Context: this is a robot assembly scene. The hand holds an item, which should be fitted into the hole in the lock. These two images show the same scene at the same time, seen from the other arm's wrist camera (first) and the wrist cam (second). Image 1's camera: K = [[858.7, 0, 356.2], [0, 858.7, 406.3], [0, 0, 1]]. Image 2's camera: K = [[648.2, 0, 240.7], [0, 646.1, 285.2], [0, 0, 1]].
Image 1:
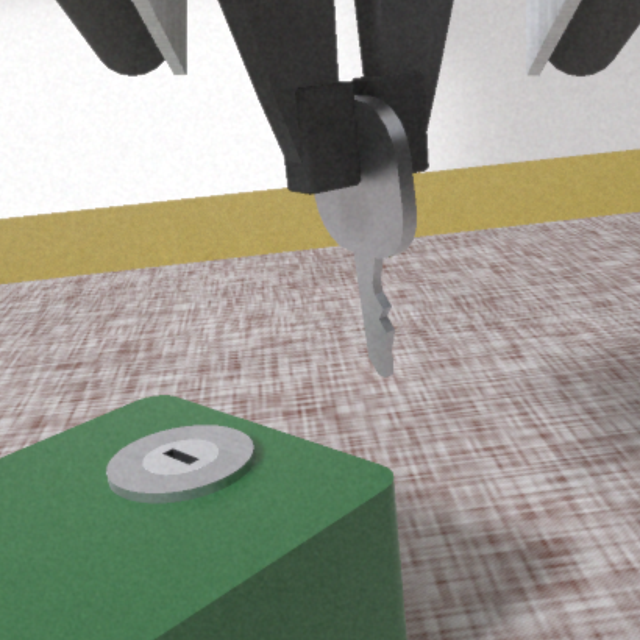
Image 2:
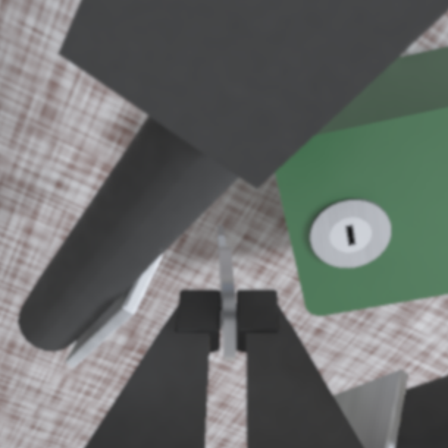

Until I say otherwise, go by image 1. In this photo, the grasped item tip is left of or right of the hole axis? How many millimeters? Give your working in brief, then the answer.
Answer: Tip at x=386, y=374, hole at x=180, y=456
Gap along the axis ≈ 4.5 mm
Pushed straight in, it lands at x=387, y=395
Its miss has a component of 212.5 px right
Scale that way ≈ 5.39 px/mm
Offset = 212.5 / 5.39 = 39.4 mm
Final answer: 39.4 mm right
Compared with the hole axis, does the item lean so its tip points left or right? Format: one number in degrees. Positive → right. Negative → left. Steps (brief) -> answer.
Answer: Tip at x=386, y=374
30 mm back along its center line: x=365, y=222
If it were straight, that would be at x=373, y=219
The difference has a component of 9.5 px left
At about 5.56 px/mm, that's 9.5 / 5.56 = 1.7 mm
Its rear end leans asin(1.7 / 30) = 3° that way, so its tip points right
Final answer: 3
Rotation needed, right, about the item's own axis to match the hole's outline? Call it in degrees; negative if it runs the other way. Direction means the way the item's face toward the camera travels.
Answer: 13
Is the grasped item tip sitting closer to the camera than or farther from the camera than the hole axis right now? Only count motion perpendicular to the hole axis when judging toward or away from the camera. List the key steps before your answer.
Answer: Image 1: tip at x=386, y=374, hole at x=180, y=456
Image 2: tip at x=220, y=228, hole at x=350, y=235
Let g be the gap along the axis, d the offset away from image 1's camera, and s the offset to the right in image 1
s ≈ 39.4 mm
In image 1 it looks 7.9 mm out along the axis: 0.9 g + 0.42 d - 0.06 s = 7.9
In image 2 it looks -38.3 mm across the axis (right is positive): -0.71 d - 0.71 s = -38.3
Solving: g = 4.6 mm, d = 14.5 mm
Final answer: farther
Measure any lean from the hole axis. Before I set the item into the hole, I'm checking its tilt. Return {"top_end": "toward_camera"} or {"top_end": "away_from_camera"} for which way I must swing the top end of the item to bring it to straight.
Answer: {"top_end": "away_from_camera"}
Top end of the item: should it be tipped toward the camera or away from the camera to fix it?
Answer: away
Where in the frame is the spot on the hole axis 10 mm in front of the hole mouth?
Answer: x=170, y=404
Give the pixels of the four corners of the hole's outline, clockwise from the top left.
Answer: x=161, y=453, x=172, y=448, x=200, y=459, x=189, y=465
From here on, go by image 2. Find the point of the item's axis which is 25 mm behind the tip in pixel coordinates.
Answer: x=224, y=274
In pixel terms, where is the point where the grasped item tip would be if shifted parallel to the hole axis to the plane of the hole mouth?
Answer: x=220, y=220
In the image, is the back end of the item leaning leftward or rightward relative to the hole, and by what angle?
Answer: Rightward, 4°
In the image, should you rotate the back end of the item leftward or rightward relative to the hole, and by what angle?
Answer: Leftward, 4°
